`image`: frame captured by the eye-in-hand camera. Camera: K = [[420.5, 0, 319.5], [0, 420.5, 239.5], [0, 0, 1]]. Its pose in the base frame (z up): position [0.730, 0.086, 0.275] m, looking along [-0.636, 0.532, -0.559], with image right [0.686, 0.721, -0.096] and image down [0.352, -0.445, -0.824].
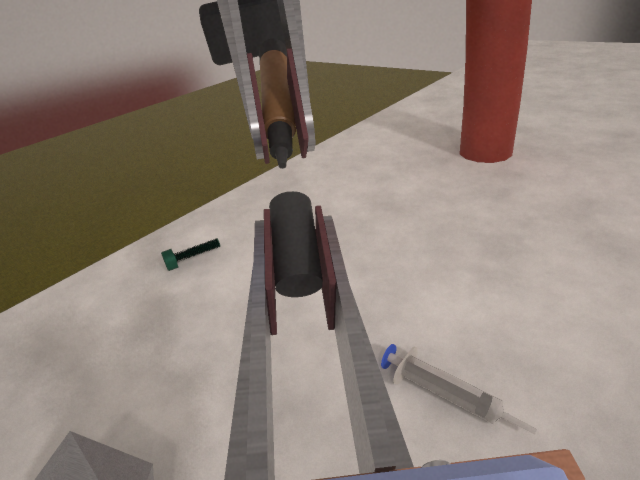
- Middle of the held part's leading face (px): [290, 204]
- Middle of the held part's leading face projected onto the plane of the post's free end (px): [287, 173]
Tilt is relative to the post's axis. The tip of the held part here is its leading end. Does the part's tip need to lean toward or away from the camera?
It needs to lean away from the camera.
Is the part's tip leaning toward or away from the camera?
It's leaning toward the camera.
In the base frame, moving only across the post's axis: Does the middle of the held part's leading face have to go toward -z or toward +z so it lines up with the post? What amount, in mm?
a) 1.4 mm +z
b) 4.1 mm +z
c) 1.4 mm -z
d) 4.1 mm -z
b
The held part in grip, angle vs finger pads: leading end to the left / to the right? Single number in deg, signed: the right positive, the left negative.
-1.1
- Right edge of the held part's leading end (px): [311, 202]
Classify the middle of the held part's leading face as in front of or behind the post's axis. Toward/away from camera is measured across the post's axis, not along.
Behind
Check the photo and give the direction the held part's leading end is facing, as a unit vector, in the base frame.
[-0.73, 0.57, 0.37]
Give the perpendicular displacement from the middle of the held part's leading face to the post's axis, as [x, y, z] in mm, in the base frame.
[0.3, -1.9, 4.1]
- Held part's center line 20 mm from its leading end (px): [295, 251]
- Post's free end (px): [282, 165]
